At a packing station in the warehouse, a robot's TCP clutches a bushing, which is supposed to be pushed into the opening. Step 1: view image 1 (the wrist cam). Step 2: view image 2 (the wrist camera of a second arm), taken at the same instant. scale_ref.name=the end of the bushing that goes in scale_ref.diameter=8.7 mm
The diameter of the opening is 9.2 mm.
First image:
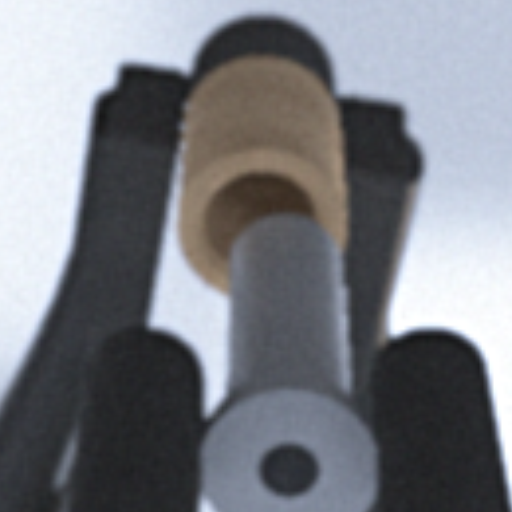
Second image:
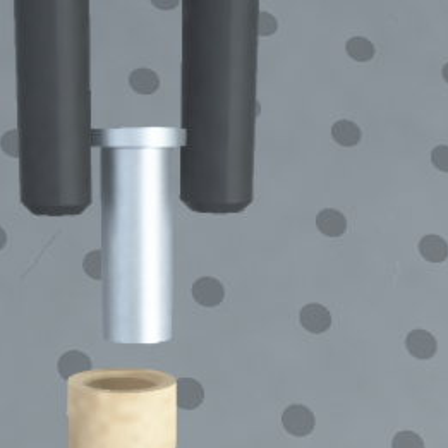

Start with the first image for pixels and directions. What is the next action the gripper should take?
Shift the bushing 1.9 mm left. Then slide it straight in.
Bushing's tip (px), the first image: (285, 265)
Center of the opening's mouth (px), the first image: (261, 227)
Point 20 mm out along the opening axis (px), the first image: (259, 377)
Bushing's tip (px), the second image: (137, 336)
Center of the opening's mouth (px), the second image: (121, 380)
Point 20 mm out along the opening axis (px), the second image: (121, 219)
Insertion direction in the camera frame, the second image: [0.00, 0.96, 0.29]
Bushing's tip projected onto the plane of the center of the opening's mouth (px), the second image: (137, 379)
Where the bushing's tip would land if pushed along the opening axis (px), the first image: (285, 228)
